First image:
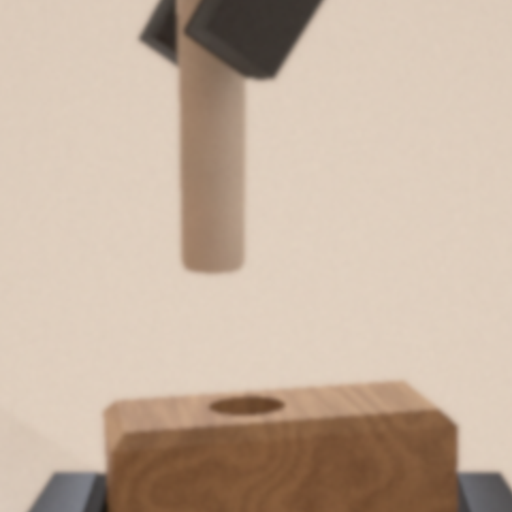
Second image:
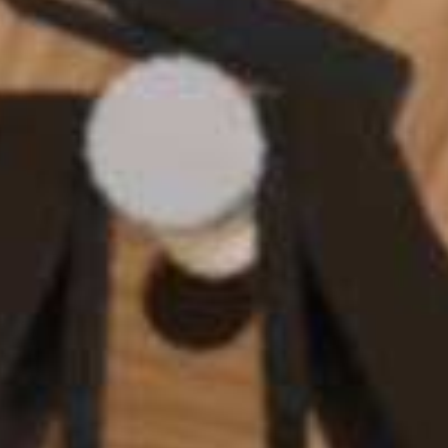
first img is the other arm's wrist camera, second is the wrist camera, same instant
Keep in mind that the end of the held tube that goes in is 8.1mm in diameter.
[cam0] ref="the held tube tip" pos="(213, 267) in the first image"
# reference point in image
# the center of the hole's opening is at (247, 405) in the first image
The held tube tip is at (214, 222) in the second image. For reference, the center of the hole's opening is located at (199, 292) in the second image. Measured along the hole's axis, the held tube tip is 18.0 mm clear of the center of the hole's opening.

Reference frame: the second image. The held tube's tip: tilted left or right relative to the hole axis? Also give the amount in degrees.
4.2 degrees right

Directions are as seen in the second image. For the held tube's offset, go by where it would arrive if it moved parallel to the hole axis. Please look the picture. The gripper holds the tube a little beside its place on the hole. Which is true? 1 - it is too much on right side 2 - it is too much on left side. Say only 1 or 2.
1

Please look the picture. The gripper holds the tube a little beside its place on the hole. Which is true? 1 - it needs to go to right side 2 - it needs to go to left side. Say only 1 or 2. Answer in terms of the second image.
2

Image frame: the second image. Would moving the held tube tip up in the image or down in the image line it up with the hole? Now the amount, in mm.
3.6 mm down
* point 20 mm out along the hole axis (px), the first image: (242, 250)
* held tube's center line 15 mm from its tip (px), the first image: (212, 146)
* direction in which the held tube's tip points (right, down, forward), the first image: [-0.01, 0.96, 0.28]
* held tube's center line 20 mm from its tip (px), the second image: (197, 190)
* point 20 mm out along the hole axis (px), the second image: (202, 268)
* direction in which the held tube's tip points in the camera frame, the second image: [0.07, 0.25, 0.97]
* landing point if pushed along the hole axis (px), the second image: (211, 247)
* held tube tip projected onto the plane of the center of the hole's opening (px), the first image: (218, 407)
